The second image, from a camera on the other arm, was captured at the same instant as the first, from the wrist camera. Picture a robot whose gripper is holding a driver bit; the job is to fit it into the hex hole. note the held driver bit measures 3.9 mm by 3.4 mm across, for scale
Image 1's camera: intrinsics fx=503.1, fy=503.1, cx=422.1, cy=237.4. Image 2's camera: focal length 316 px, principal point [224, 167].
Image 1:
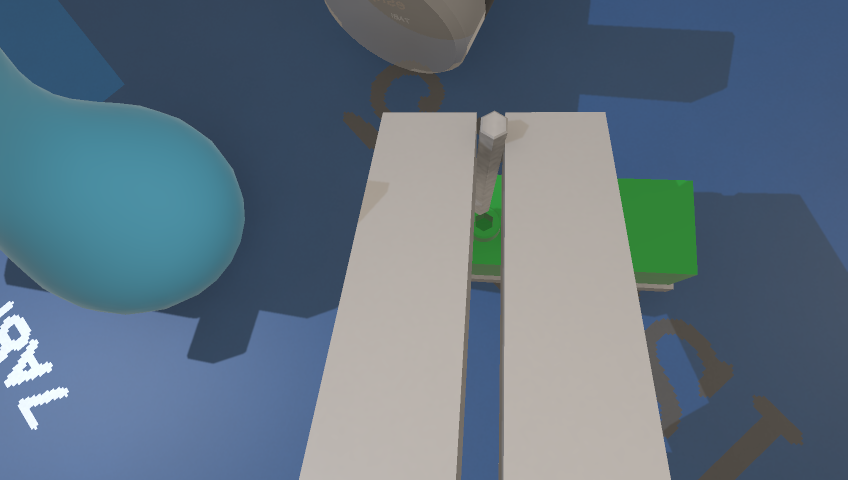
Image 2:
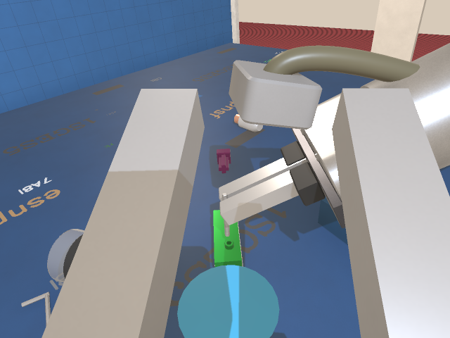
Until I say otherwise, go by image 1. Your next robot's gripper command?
Move the driver bit 1 mm right and 1 mm down in the image. Then slide it straight in.
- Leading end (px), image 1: [480, 206]
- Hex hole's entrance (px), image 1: [483, 221]
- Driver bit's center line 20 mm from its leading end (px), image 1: [485, 174]
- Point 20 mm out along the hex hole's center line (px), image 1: [485, 193]
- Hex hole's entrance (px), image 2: [229, 242]
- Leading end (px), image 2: [227, 235]
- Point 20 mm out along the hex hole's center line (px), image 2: [227, 224]
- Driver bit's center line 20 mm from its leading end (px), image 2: [226, 215]
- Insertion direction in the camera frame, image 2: [0.07, 0.84, 0.54]
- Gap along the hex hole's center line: 9 mm
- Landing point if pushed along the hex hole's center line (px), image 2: [228, 243]
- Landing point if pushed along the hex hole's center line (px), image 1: [479, 218]
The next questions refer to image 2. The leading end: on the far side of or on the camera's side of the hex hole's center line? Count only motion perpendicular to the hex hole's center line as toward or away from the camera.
Camera's side
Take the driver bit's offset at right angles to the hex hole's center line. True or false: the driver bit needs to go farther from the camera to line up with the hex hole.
True
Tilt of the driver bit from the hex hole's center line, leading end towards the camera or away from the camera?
Towards
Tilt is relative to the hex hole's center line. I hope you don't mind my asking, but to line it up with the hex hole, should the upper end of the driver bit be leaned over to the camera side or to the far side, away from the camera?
Camera side
